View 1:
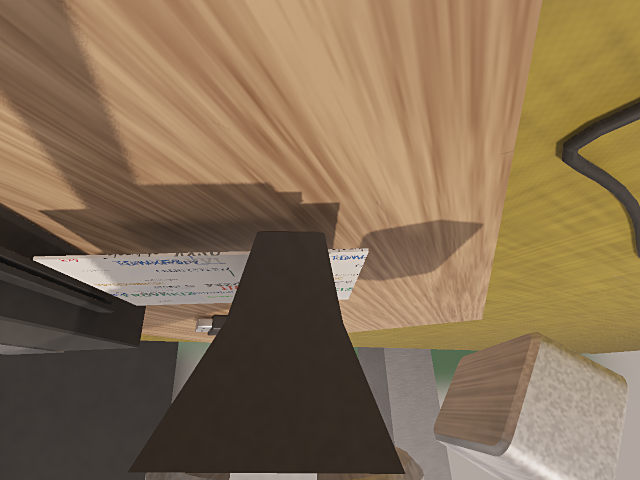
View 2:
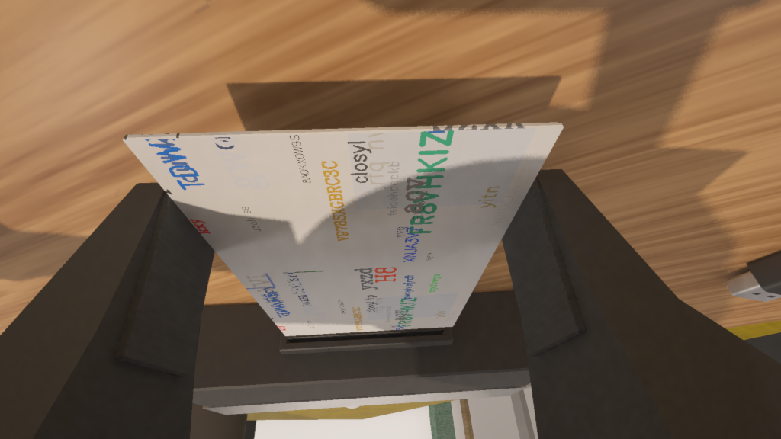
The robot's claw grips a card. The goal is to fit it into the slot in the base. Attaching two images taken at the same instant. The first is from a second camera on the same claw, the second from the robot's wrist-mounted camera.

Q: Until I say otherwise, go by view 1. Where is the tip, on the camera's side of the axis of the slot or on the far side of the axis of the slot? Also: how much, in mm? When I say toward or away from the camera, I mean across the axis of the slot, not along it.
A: 1.1 mm to the far side
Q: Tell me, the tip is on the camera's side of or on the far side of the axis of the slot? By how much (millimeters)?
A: 1.1 mm to the far side
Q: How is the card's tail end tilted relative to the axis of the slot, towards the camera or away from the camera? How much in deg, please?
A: 0 deg
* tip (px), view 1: (96, 286)
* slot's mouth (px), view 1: (65, 284)
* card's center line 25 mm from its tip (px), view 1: (173, 284)
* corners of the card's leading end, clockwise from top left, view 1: (37, 258), (134, 302), (134, 304), (36, 261)
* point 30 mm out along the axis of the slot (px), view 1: (159, 281)
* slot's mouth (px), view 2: (366, 336)
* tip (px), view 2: (370, 330)
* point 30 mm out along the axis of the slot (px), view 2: (363, 305)
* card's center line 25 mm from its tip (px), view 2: (367, 303)
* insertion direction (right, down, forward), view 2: [-0.02, 0.55, 0.83]
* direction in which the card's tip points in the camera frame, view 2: [-0.02, 0.55, 0.84]
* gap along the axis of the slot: 9.2 mm
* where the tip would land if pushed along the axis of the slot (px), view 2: (370, 337)
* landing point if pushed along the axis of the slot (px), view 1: (67, 287)
